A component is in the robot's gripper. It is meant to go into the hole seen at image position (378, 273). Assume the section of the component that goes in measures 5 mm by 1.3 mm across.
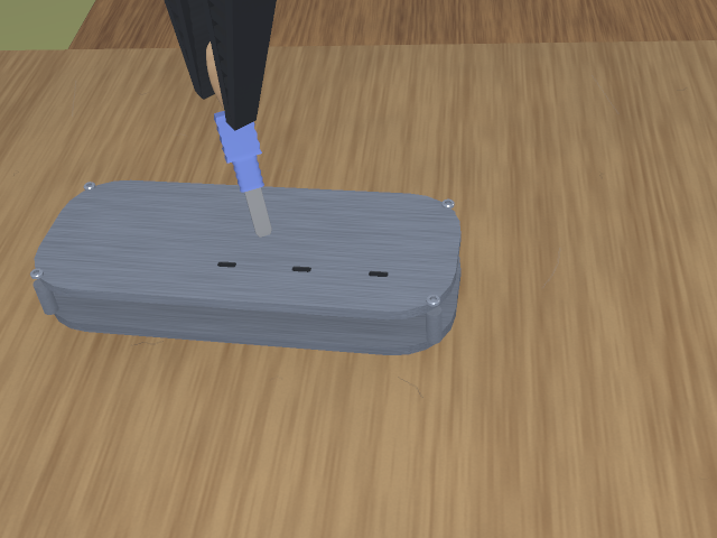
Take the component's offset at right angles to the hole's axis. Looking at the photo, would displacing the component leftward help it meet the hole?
No
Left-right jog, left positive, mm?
-33 mm
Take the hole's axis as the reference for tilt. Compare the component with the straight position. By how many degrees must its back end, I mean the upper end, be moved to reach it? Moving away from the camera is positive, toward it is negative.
-15.1°
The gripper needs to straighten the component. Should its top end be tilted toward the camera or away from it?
toward
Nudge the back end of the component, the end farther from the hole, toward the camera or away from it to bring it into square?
Toward the camera
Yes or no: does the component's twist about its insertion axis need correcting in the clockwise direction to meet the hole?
Yes
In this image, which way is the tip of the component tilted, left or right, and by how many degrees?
Right, 5.6 degrees
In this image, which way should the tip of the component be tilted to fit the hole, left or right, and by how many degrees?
Left, 5.6 degrees
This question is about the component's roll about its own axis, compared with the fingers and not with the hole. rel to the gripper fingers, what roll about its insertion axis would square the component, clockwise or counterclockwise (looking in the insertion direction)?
counterclockwise
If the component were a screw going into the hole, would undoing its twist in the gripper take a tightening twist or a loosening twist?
It would take a loosening twist of 21.4 degrees.
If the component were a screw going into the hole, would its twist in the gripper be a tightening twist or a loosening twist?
It would be a tightening twist of 21.4 degrees.
